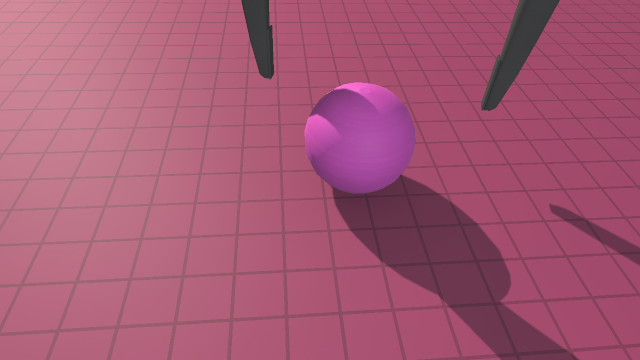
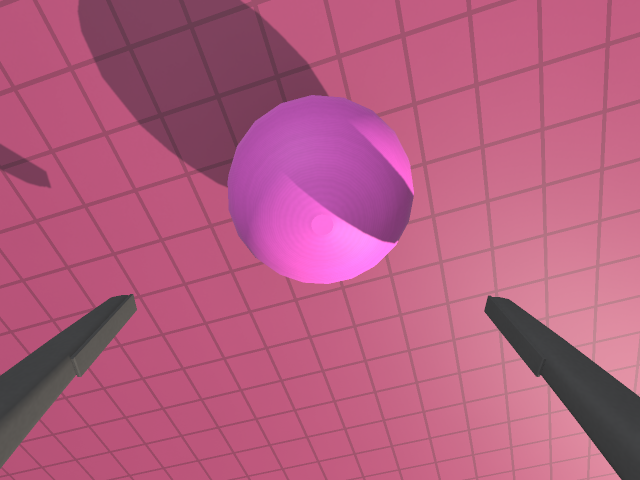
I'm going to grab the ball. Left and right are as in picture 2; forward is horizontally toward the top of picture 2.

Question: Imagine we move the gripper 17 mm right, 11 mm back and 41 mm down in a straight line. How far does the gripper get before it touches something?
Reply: About 34 mm
